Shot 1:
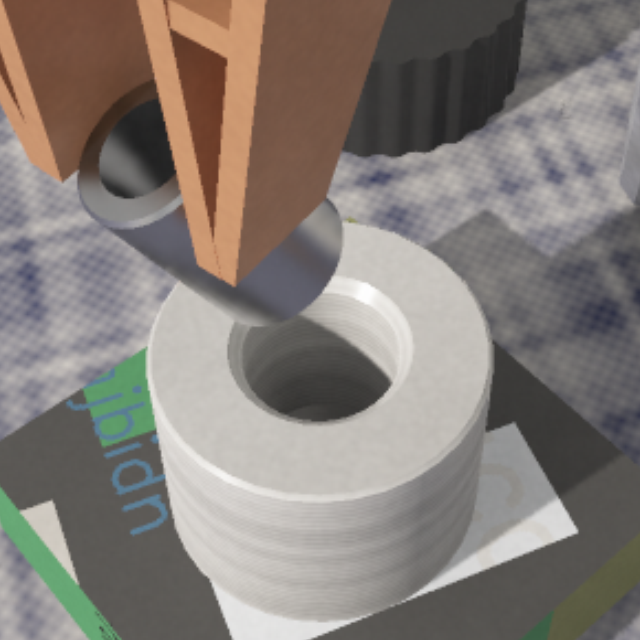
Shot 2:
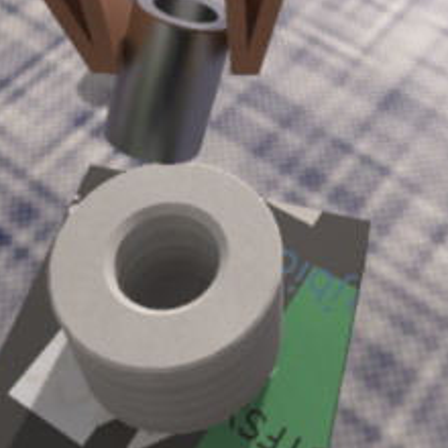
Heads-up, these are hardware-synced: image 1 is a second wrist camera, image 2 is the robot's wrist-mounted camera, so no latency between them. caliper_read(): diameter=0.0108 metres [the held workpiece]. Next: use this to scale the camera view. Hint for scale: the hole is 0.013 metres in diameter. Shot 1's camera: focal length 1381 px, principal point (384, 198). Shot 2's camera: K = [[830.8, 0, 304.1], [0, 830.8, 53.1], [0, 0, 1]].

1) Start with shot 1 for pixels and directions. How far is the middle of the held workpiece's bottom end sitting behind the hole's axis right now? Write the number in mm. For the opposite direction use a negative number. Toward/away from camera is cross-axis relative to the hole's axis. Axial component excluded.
-4

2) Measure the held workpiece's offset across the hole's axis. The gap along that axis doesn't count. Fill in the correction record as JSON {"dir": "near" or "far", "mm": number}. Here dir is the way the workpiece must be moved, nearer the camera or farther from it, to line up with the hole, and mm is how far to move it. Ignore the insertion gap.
{"dir": "far", "mm": 4}

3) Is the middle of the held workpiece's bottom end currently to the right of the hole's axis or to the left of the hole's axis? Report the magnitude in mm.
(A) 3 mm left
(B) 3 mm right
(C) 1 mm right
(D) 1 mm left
A

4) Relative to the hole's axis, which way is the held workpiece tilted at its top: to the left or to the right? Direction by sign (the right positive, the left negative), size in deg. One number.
-29

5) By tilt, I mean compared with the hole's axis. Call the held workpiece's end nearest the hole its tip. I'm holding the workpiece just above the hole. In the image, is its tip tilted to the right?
Yes

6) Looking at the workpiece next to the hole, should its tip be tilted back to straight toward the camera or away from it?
Its tip should be tilted back toward the camera.
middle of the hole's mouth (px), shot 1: (320, 346)
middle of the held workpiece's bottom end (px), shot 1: (275, 254)
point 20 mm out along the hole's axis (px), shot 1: (316, 176)
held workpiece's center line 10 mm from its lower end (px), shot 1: (196, 189)
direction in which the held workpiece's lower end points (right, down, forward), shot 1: [0.45, 0.45, 0.77]
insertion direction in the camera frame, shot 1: [-0.02, 0.68, 0.74]
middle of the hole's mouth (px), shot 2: (166, 255)
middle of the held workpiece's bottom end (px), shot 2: (152, 137)
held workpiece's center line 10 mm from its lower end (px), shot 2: (173, 56)
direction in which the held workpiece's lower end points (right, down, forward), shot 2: [-0.29, 0.89, 0.34]
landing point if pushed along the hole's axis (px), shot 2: (168, 218)
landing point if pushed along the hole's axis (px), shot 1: (283, 391)

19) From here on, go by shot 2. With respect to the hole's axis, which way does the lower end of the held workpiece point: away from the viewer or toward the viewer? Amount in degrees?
21° toward

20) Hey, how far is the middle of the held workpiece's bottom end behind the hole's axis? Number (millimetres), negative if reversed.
5
